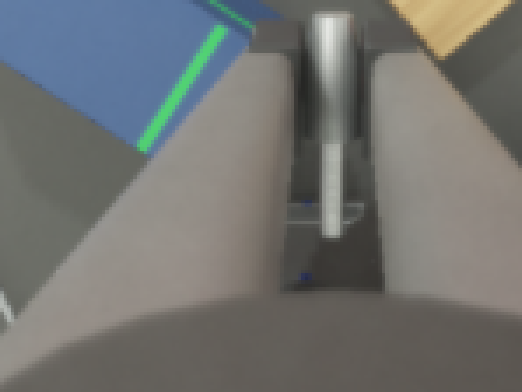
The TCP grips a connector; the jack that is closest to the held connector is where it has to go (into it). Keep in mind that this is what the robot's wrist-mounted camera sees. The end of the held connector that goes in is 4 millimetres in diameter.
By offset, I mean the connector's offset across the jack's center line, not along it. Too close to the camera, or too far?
Too far.
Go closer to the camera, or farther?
Closer.
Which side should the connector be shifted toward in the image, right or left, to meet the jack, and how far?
Left, 4.7 mm
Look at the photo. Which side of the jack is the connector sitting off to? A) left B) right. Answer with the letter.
B
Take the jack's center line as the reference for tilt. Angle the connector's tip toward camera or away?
away
